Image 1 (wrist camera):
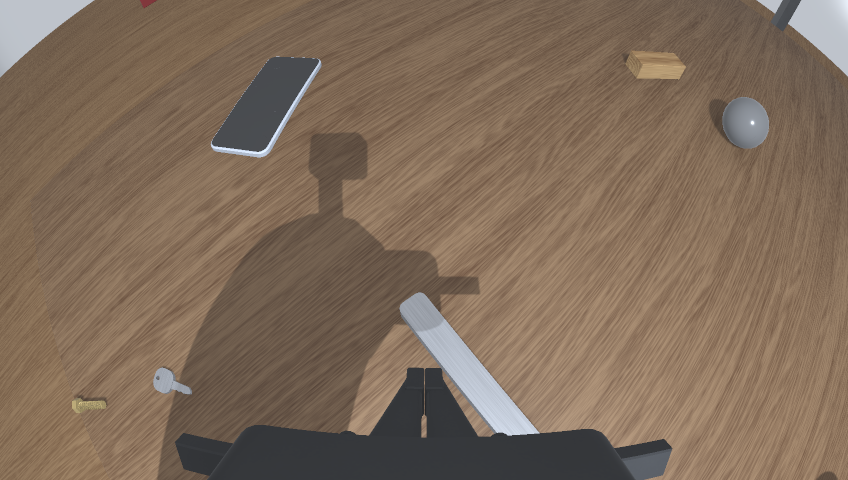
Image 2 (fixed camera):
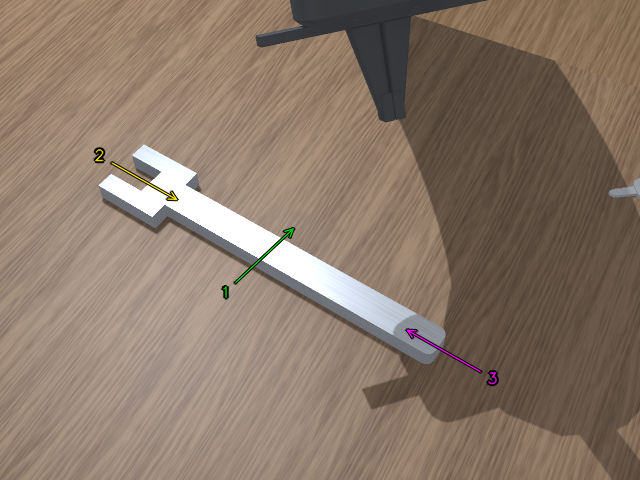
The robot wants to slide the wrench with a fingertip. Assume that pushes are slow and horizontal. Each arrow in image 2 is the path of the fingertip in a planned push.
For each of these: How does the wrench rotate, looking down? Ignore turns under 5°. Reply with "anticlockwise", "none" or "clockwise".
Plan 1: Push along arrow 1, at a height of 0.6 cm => anticlockwise
